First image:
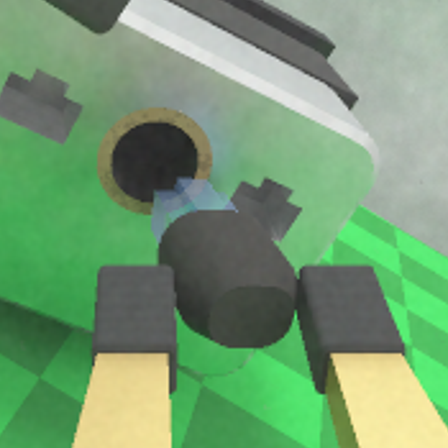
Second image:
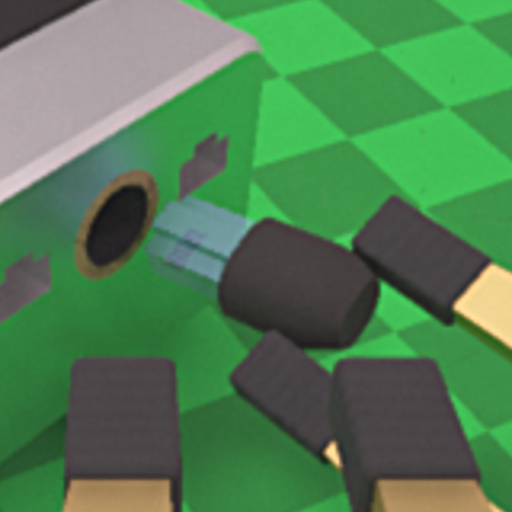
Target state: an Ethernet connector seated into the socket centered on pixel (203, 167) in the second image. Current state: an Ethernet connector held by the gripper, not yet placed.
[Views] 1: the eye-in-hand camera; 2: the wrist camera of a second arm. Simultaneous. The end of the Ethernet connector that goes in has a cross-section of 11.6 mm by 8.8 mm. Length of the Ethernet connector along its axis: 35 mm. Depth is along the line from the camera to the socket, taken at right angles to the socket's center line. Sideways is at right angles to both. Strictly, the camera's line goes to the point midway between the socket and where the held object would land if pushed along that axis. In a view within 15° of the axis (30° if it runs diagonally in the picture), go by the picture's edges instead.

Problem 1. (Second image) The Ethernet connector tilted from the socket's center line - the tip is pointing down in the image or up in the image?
down

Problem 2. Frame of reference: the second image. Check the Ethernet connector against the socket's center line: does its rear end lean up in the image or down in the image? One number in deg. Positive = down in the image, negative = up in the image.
-7

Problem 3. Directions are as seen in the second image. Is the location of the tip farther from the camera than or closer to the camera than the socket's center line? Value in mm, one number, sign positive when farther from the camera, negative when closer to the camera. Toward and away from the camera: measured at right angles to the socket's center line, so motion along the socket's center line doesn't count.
-6.9

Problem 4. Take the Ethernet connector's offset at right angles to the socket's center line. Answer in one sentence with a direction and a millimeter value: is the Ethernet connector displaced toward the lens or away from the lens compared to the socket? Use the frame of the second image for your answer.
It is displaced 6.9 mm toward the lens.

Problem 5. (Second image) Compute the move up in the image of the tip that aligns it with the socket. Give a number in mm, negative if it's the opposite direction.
11.9

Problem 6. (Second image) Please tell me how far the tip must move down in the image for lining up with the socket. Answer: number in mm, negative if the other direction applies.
-11.9

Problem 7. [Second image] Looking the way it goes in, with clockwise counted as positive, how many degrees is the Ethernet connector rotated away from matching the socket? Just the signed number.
-21

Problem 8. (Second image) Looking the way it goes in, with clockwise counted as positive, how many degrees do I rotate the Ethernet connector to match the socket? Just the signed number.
+21
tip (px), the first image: (187, 209)
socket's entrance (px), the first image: (261, 212)
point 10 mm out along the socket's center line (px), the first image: (273, 240)
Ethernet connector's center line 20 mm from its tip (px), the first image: (220, 265)
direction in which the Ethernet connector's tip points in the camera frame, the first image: [-0.20, -0.47, 0.86]
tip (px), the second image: (168, 233)
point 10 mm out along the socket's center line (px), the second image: (251, 194)
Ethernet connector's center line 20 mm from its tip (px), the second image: (274, 277)
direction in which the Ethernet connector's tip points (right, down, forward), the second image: [-0.78, -0.40, 0.48]
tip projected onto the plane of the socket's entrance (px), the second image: (148, 221)
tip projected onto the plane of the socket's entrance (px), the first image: (183, 198)
